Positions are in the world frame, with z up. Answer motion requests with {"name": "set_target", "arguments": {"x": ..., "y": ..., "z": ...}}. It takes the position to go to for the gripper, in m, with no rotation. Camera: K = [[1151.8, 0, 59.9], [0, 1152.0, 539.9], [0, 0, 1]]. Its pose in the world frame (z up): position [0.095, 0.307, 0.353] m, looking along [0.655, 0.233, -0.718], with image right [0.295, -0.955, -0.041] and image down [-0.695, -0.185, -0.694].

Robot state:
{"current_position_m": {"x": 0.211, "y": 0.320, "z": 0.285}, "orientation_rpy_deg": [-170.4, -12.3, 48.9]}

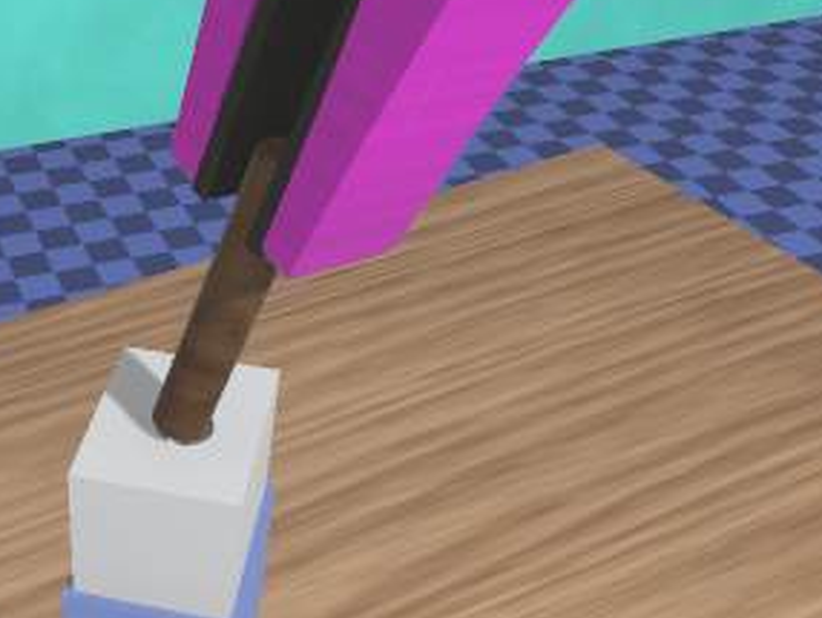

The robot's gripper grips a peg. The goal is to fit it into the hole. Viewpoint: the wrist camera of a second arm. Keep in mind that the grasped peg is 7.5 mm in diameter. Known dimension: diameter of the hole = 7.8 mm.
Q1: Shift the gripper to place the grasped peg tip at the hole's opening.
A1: {"name": "set_target", "arguments": {"x": 0.212, "y": 0.319, "z": 0.284}}
